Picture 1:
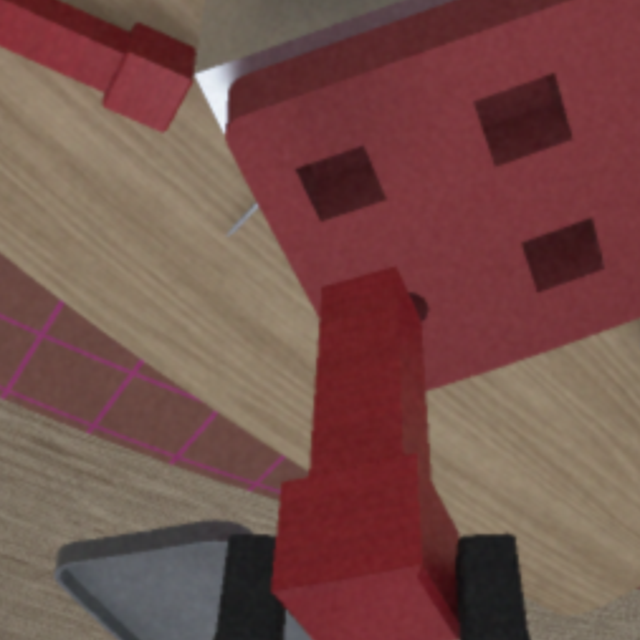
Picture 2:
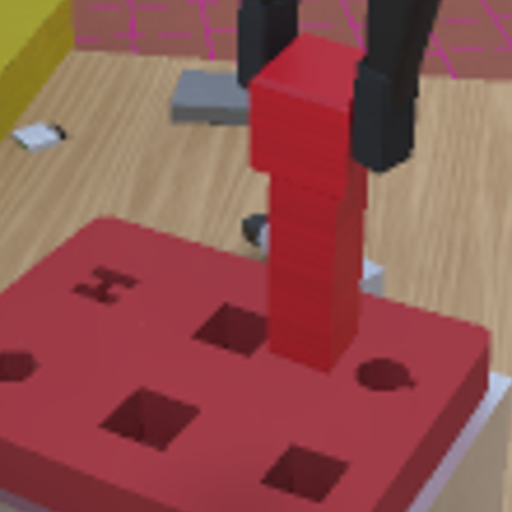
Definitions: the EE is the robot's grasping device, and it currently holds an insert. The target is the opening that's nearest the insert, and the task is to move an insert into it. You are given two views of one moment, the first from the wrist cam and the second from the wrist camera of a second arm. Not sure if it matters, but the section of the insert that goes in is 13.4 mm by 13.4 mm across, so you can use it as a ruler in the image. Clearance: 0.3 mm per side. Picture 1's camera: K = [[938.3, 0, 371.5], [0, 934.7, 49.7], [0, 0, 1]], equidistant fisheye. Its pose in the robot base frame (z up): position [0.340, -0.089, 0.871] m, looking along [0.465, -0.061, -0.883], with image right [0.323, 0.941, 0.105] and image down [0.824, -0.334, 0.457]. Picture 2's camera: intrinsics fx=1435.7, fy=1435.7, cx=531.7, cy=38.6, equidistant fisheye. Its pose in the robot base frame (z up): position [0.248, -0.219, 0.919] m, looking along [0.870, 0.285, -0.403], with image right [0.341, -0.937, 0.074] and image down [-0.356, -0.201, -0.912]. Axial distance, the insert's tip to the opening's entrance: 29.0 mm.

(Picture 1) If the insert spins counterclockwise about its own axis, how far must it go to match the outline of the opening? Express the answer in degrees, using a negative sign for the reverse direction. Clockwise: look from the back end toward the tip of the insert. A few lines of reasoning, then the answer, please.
Across its tip, its midline runs from (336, 314) to (409, 294)
Matched to the opening, that would run from (335, 314) to (409, 295)
So it's rolled about 1° counterclockwise
Answer: -1

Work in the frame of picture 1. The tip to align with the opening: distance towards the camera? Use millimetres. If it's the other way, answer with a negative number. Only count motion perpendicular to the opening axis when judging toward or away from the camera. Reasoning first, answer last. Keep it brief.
Picture 1: tip at (372, 304), opening at (341, 184)
Picture 2: tip at (312, 342), opening at (305, 473)
Let g be the gap along the axis, d the offset away from picture 1's camera, and s the offset to the right in picture 1
s ≈ 2.3 mm
In picture 1 it looks 21.4 mm out along the axis: 0.58 g + 0.81 d - 0.01 s = 21.4
In picture 2 it looks 1.9 mm across the axis (right is positive): 0.66 d - 0.75 s = 1.9
Solving: g = 29.3 mm, d = 5.5 mm
Answer: +5.5

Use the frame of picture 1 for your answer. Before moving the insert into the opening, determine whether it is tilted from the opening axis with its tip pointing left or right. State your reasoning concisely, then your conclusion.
Tip at (372, 304)
50 mm back along its center line: (372, 539)
If it were straight, that would be at (412, 549)
The difference has a component of 37.4 px left
At about 7.56 px/mm, that's 37.4 / 7.56 = 4.9 mm
Its back end leans asin(4.9 / 50) = 6° that way, so its tip points right
Answer: Right

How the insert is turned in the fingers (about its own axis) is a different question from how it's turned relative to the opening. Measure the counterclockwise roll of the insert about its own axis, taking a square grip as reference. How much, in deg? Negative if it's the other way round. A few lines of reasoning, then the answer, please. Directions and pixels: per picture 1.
Across its tip, its midline runs from (336, 314) to (409, 294)
Square in the fingers, that would run from (333, 304) to (411, 304)
So it's rolled about 20° counterclockwise
Answer: +20

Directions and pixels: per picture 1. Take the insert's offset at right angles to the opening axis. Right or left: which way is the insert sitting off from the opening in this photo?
right

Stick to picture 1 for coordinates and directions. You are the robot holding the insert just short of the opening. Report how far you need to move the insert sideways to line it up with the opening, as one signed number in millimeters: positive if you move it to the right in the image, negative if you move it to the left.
-2.3 mm

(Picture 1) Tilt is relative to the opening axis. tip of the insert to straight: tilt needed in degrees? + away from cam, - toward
-4°

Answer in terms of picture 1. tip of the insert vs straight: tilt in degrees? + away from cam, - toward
+4°

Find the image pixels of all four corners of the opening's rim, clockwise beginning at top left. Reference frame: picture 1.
(294, 168), (363, 145), (387, 199), (320, 222)

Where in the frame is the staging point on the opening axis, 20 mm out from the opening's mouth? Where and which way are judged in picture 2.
(304, 396)

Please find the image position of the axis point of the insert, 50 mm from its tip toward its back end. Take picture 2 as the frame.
(321, 131)

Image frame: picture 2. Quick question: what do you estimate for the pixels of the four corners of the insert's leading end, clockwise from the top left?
(298, 311), (358, 333), (328, 374), (266, 351)

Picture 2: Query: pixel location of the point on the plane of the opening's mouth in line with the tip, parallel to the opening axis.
(314, 454)

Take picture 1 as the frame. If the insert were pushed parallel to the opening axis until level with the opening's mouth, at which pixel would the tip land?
(356, 205)

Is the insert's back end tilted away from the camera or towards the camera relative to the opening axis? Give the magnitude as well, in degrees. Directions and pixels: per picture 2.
Towards, 7°

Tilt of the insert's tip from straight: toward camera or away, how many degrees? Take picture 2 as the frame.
Away, 7°
